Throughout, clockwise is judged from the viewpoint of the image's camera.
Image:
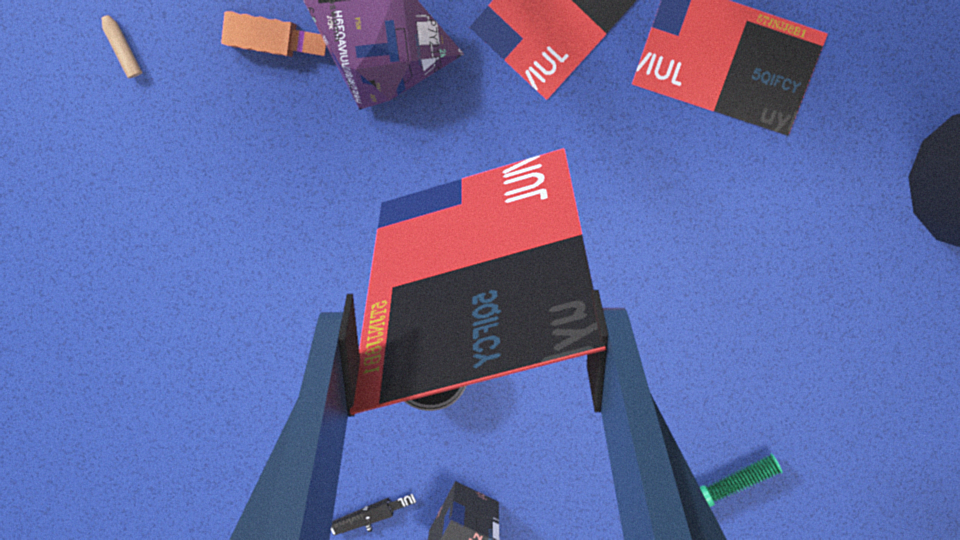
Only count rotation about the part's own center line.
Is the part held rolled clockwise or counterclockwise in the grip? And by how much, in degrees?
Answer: 18 degrees counterclockwise

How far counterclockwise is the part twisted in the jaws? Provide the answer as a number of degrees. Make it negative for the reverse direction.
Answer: 18
